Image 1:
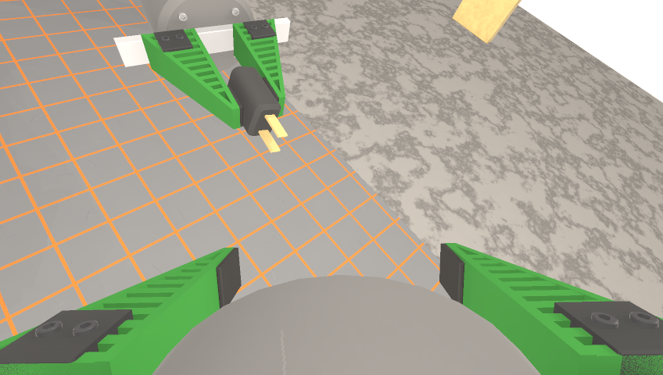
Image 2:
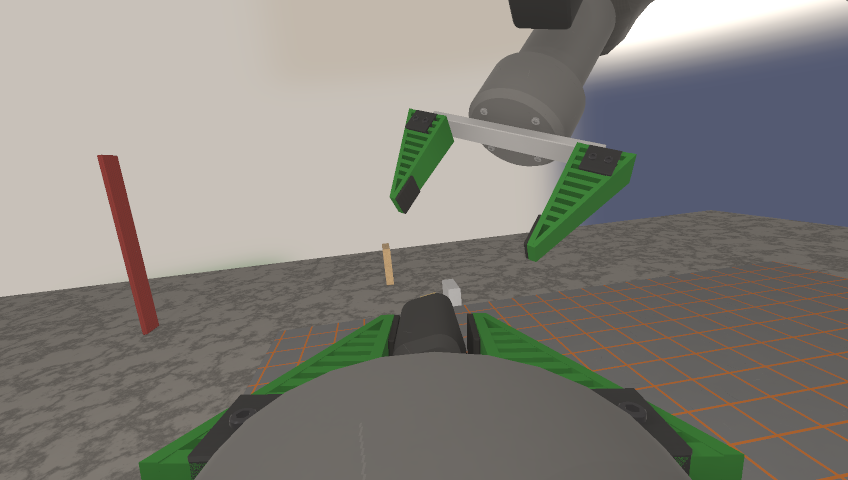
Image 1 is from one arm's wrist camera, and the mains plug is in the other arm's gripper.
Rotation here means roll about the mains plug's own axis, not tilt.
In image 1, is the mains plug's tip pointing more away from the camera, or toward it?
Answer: Toward
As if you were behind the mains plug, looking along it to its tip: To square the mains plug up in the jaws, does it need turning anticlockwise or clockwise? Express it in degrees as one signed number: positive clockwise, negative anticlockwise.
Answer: 16.2
